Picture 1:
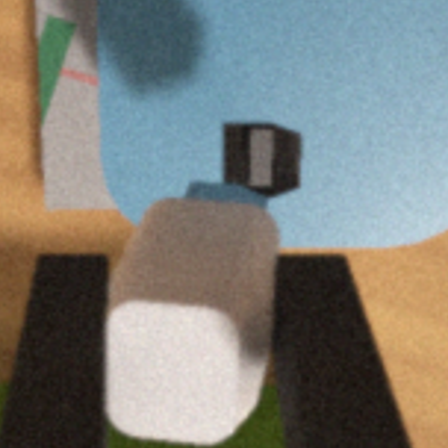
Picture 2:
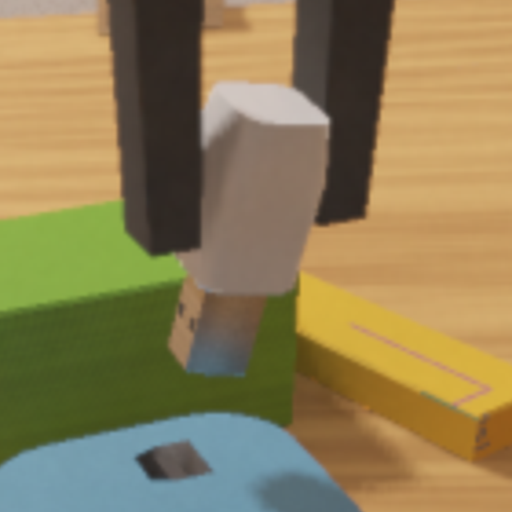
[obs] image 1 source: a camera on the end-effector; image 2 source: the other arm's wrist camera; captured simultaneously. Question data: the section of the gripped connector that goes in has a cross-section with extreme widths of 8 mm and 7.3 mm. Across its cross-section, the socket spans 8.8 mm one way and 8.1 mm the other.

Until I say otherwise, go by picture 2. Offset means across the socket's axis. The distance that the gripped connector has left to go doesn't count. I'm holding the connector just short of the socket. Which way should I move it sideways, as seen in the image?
Left.
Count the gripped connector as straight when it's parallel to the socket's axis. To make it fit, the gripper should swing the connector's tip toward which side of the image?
Right
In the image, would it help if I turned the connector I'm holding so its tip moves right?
Yes
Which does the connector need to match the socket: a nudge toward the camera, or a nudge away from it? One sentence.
It needs a nudge toward the camera.
